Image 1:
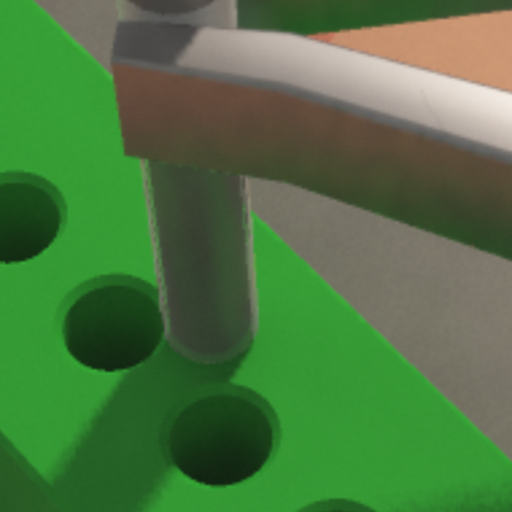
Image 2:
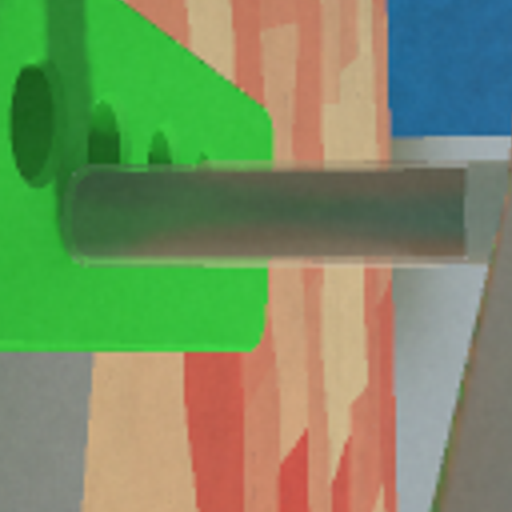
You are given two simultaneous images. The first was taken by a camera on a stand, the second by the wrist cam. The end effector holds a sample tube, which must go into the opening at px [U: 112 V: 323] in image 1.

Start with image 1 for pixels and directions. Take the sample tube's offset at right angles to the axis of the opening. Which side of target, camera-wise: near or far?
Near.
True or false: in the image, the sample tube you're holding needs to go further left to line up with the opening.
True
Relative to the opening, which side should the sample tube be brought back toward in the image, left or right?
Left
